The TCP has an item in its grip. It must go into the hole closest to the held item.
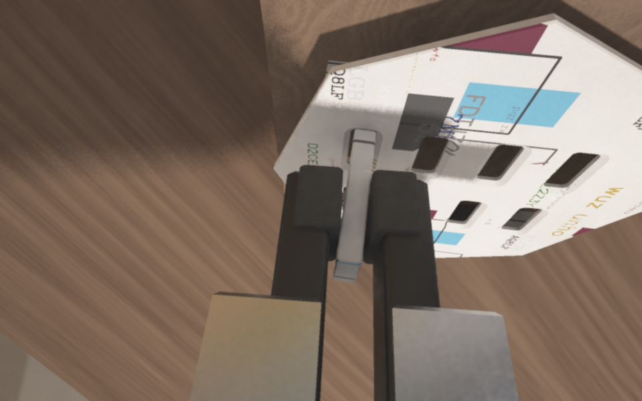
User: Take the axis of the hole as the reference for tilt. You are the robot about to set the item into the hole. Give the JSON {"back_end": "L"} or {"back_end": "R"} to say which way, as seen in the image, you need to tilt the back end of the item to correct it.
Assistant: {"back_end": "R"}
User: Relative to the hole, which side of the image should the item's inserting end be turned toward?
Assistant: Left
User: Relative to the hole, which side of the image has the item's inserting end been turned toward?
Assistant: Right
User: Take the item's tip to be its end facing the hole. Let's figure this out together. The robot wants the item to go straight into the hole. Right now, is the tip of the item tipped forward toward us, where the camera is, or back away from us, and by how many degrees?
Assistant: Forward toward us, 2.2 degrees.
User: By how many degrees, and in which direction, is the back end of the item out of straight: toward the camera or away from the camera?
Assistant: 2.2°, away from the camera
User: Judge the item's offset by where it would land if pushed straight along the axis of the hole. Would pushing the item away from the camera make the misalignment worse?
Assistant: No
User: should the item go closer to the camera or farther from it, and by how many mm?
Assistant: farther from the camera, 3.3 mm
